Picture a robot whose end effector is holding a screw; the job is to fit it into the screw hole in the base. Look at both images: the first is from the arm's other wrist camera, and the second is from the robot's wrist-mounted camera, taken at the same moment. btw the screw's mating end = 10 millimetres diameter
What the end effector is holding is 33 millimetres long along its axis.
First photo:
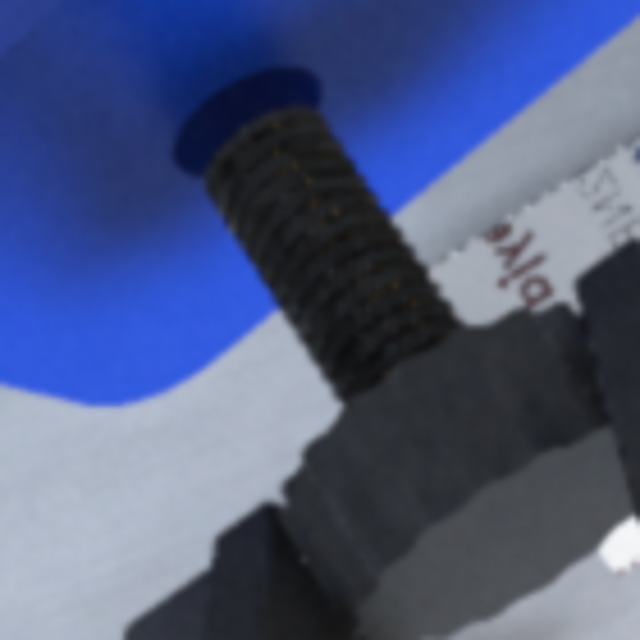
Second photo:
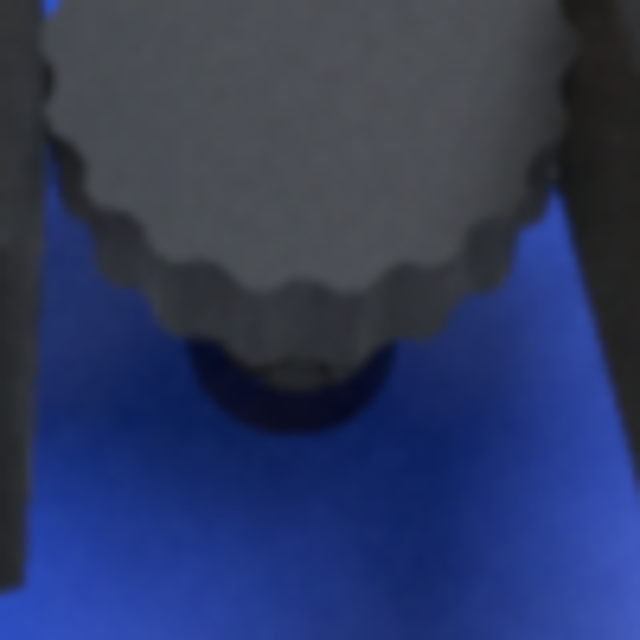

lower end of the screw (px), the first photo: (263, 153)
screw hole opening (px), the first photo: (248, 123)
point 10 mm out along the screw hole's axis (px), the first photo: (314, 235)
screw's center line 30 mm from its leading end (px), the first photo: (492, 502)
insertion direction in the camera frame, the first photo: [-0.47, -0.78, 0.41]
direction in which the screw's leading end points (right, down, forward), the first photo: [-0.50, -0.76, 0.42]
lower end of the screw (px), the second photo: (300, 306)
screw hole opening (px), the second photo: (291, 336)
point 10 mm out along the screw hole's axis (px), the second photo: (301, 269)
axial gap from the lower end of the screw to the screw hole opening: 2.1 mm
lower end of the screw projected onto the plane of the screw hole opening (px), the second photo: (298, 320)
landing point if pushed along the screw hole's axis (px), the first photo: (249, 130)

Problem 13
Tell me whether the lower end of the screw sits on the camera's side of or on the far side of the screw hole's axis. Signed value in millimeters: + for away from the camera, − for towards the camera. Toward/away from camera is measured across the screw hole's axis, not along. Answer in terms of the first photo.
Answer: 1.0

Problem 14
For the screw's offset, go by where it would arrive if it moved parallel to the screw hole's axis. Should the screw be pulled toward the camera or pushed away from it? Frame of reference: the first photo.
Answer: pulled
